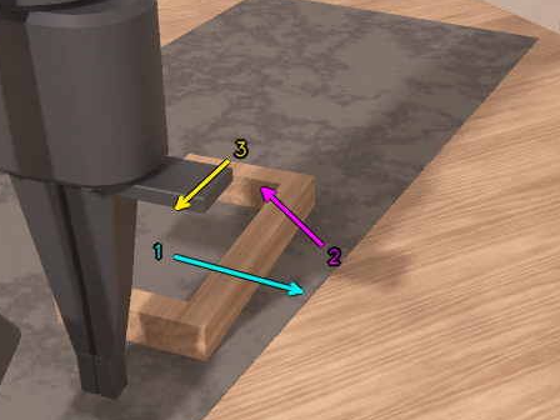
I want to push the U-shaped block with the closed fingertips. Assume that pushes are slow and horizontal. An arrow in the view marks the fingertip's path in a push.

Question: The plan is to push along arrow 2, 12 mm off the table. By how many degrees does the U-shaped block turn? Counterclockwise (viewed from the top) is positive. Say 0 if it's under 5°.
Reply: 17
